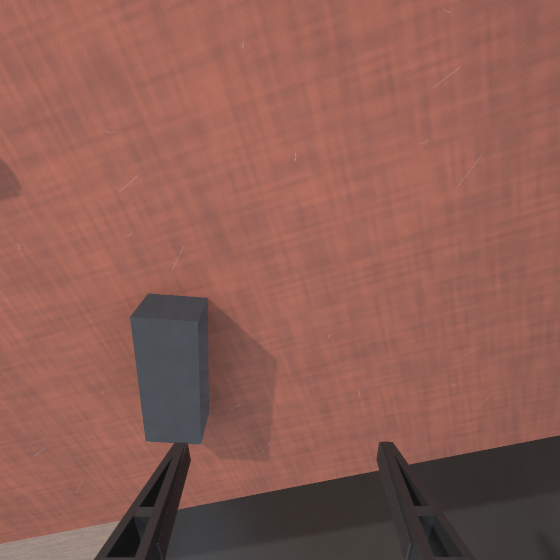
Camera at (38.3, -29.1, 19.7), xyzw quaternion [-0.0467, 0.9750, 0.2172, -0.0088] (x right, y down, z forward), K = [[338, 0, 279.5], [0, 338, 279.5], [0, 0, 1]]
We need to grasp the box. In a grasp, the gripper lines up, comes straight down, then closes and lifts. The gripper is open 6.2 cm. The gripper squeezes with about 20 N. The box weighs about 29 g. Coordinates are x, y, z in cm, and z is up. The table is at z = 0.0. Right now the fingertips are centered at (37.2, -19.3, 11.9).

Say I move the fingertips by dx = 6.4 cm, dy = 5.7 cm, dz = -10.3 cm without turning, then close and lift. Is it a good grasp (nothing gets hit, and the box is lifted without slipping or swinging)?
Yes.
